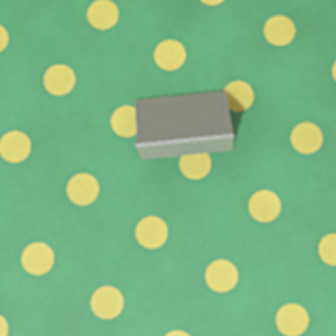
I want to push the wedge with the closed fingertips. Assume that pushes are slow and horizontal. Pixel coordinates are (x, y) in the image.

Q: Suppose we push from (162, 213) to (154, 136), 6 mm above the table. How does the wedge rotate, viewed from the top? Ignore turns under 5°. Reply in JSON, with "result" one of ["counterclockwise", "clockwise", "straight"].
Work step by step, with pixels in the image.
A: In the image, it goes mostly up.
The center of mass is at (184, 129).
The push's line passes left of the center of mass.
Pushing up, left of the center of mass, turns it clockwise.
Answer: {"result": "clockwise"}
